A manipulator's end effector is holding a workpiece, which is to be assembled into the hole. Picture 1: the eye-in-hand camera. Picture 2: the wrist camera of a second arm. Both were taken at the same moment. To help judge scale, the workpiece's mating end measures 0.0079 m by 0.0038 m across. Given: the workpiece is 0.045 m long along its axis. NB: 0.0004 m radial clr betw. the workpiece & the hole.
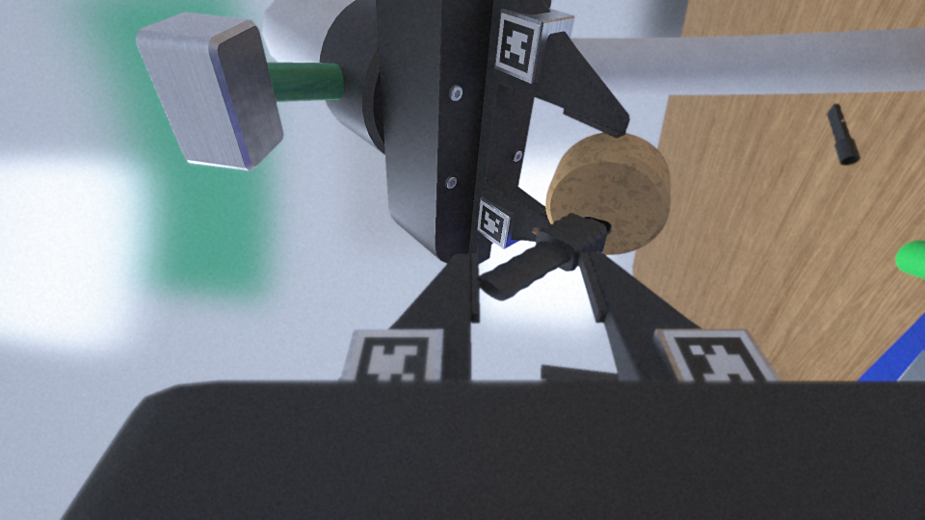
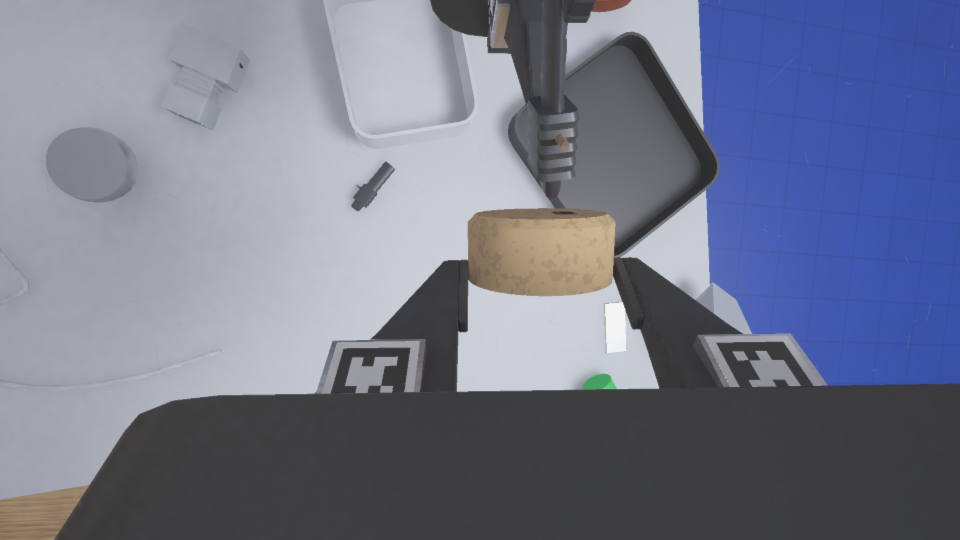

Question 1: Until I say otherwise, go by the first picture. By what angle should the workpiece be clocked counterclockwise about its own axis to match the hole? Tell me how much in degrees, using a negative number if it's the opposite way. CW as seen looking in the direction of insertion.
-6
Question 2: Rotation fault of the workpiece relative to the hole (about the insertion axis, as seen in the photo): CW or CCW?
CCW
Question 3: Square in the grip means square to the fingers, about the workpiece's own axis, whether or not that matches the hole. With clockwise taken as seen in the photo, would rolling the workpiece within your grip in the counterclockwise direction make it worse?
No
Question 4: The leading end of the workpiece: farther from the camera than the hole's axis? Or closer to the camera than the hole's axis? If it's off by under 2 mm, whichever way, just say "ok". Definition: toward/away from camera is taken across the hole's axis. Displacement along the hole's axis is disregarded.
Closer
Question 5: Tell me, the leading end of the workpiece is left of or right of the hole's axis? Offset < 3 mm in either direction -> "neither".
neither
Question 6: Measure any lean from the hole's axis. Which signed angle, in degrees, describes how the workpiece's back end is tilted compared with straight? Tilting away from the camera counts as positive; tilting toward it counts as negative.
-7°
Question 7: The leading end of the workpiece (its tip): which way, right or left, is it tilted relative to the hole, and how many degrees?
Right, 26°
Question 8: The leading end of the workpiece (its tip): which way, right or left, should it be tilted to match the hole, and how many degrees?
Left, 26°
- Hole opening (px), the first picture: [595, 226]
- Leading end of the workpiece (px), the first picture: [596, 225]
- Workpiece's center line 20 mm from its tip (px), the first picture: [555, 250]
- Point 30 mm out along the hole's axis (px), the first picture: [580, 291]
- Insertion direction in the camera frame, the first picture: [0.35, -0.61, 0.71]
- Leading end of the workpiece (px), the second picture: [549, 191]
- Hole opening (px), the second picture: [564, 212]
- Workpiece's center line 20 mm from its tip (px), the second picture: [552, 107]
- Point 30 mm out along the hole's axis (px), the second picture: [567, 79]
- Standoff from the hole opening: 5.1 mm
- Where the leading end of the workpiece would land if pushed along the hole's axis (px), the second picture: [549, 213]
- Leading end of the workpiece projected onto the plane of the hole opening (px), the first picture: [598, 216]
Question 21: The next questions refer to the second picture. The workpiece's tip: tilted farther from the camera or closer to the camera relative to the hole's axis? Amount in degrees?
27° farther
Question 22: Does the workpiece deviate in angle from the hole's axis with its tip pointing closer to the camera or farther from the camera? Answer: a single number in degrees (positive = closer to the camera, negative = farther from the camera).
-27
